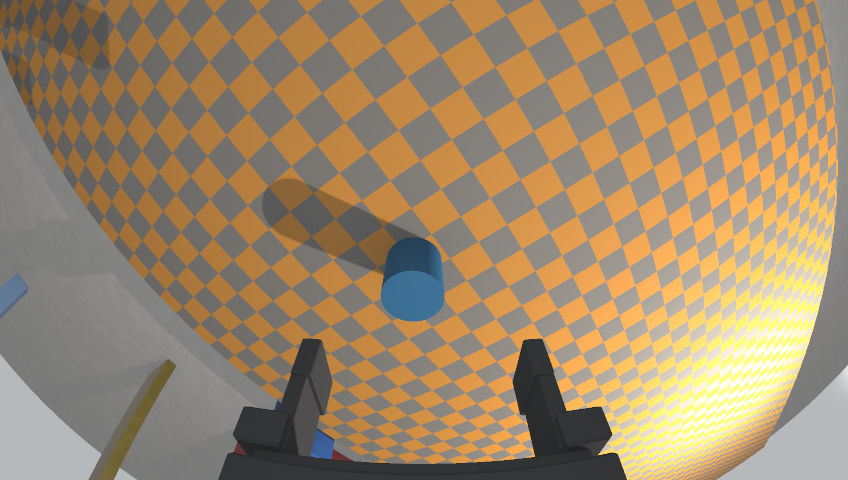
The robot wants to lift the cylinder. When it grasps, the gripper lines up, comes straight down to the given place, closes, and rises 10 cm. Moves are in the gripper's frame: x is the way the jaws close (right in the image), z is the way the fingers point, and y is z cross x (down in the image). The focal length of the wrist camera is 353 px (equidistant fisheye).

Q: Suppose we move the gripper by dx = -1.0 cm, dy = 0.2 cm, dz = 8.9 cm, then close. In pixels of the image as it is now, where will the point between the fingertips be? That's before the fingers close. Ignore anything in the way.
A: [406, 255]

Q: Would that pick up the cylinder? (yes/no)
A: yes

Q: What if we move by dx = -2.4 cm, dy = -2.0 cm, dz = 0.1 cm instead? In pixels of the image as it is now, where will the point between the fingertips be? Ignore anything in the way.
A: [358, 326]

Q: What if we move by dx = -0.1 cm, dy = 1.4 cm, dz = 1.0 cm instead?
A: [421, 369]

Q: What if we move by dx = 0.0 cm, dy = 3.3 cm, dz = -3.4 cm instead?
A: [422, 477]

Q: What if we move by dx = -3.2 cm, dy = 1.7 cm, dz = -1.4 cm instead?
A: [345, 413]

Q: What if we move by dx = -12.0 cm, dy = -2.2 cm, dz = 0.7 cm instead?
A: [163, 298]

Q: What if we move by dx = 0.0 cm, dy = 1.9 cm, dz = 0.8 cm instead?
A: [422, 379]

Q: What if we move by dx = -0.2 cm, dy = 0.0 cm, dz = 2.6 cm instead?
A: [418, 323]
